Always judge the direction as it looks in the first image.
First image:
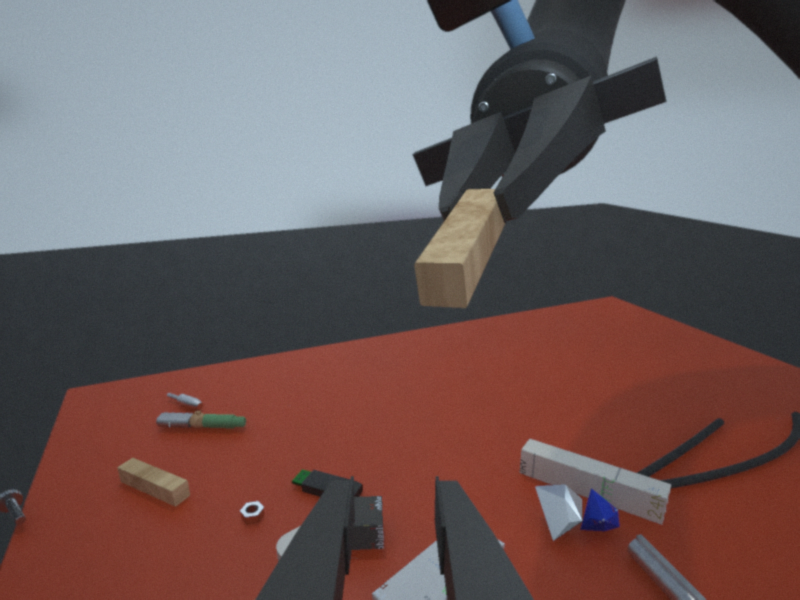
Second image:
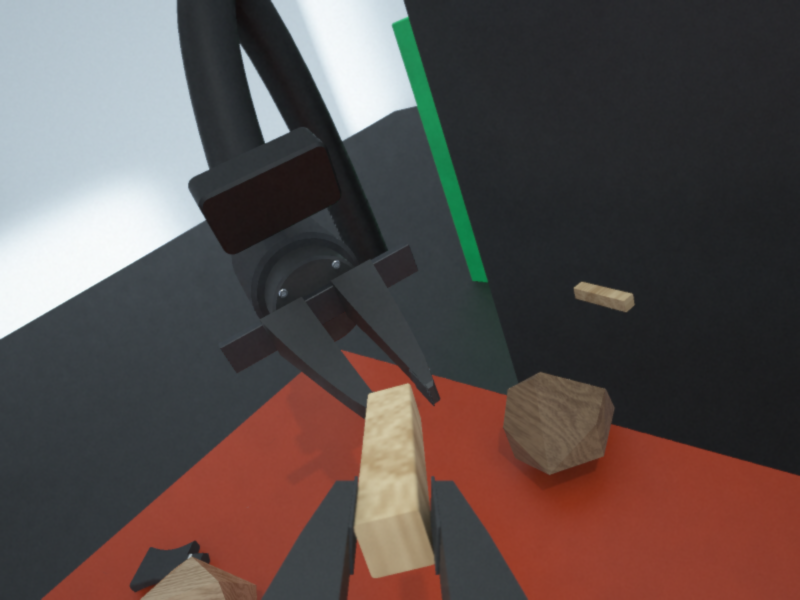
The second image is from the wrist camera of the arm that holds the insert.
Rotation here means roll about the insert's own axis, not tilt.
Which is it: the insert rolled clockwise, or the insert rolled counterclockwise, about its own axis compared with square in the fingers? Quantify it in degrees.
clockwise, 16°
